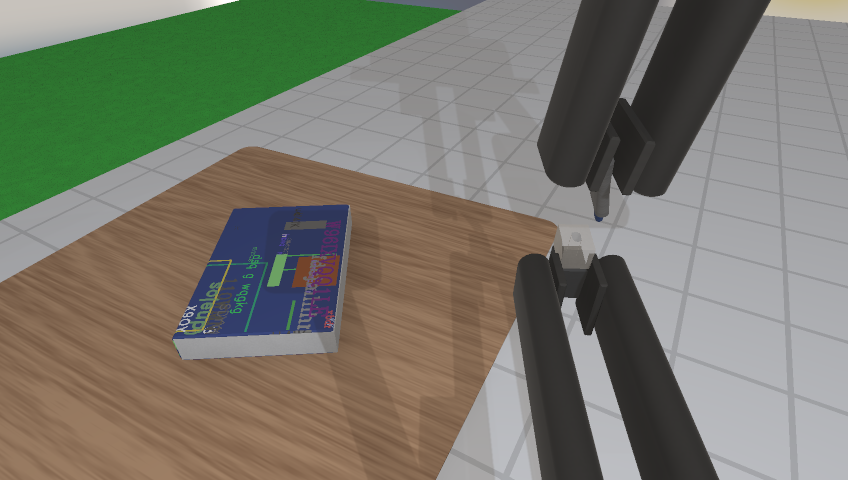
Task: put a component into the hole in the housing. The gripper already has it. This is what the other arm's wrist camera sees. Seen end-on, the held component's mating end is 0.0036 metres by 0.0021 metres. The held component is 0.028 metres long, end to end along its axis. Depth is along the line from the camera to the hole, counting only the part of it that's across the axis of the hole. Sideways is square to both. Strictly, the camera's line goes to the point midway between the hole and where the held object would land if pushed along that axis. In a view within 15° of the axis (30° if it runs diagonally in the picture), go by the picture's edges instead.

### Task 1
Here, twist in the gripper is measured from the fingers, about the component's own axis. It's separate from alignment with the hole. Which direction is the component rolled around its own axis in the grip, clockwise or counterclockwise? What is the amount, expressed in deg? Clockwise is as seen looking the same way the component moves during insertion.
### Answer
Can't tell exactly from this view: somewhere between 21° clockwise and 7° counterclockwise. A closer look or another angle would help.

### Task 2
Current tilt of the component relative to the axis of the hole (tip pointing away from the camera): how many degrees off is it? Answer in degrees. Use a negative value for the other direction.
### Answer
15

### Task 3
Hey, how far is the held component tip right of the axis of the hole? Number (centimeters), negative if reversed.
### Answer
0.40

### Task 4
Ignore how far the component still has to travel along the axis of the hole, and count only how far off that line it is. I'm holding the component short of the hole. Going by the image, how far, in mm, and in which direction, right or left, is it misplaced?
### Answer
4.0 mm, right

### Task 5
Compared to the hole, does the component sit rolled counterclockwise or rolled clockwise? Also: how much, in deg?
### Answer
Unclear from this view: probably between 15° clockwise and 13° counterclockwise. I'd look again from closer, or from another side.

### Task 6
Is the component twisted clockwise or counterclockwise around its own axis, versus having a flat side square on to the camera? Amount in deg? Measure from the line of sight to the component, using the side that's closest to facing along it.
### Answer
Unclear from this view: somewhere between 3° counterclockwise and 31° counterclockwise. I'd look again from closer, or from another side.

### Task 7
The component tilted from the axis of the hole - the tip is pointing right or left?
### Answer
right

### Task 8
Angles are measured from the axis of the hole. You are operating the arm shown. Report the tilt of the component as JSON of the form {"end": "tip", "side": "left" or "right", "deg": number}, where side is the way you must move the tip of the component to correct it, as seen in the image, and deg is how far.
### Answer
{"end": "tip", "side": "left", "deg": 8}

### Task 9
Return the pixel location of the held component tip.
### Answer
(598, 217)

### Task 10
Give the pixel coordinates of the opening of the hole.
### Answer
(576, 236)

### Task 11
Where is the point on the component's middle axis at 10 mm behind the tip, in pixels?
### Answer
(599, 196)

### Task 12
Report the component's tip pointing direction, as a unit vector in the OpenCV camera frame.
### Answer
[0.25, 0.53, 0.81]

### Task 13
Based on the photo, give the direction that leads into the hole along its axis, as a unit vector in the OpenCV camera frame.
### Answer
[0.00, 0.69, 0.72]

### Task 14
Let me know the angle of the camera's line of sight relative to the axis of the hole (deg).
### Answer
47°

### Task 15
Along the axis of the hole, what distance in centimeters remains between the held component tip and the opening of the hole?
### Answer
0.86 cm

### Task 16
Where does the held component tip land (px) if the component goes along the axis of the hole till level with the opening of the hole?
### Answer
(590, 239)

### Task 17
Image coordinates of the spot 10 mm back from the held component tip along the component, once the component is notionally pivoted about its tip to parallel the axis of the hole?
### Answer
(607, 190)
